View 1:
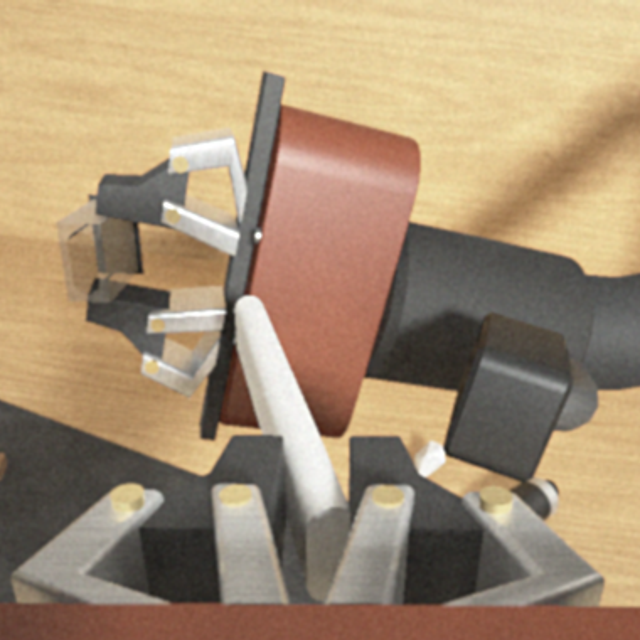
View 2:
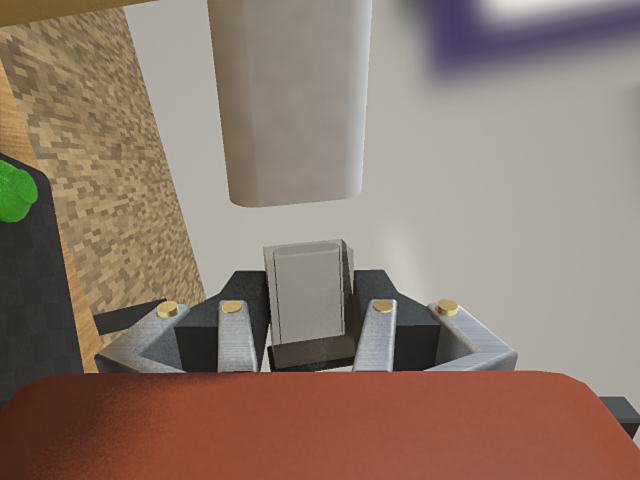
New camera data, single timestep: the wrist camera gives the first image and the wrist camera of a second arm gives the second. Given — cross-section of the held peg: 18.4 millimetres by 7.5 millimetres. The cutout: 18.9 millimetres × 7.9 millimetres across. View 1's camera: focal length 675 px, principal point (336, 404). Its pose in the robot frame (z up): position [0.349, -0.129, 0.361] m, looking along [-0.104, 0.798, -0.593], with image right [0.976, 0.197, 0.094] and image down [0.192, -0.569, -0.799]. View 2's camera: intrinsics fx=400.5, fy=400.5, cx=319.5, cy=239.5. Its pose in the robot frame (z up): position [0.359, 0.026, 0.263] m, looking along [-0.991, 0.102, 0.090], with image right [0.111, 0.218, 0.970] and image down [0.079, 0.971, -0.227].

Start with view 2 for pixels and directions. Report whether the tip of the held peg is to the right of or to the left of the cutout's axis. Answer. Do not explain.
Left
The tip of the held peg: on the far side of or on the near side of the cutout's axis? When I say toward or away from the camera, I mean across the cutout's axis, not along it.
Near side
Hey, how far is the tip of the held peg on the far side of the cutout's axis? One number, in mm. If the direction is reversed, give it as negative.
-52.2
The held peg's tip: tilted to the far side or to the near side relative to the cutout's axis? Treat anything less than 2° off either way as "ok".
Far side
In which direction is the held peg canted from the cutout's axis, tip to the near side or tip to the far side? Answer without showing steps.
Far side
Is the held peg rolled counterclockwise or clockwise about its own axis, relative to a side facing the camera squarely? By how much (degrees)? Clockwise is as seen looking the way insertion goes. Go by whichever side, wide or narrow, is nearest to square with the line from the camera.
Counterclockwise, 10°
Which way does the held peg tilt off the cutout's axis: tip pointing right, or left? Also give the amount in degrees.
Left, 2°
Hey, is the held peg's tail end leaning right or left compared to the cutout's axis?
Right
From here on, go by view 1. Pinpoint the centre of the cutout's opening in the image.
(83, 263)
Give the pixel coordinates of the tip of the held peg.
(250, 328)
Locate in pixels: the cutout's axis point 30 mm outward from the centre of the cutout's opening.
(44, 297)
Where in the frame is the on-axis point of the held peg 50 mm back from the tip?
(281, 416)
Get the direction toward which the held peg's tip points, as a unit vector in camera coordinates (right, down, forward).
[-0.24, -0.46, 0.85]
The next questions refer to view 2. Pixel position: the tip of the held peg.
(296, 192)
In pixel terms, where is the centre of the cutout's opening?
(306, 248)
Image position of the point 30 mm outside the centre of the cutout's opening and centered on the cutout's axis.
(300, 138)
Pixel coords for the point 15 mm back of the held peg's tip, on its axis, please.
(293, 77)
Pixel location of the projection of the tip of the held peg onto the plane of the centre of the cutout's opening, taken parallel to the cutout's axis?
(306, 344)
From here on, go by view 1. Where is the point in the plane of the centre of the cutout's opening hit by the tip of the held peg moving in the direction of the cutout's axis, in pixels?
(259, 299)
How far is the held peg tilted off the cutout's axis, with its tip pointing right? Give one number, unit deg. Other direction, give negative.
-14
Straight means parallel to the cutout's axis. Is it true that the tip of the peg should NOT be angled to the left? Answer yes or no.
yes
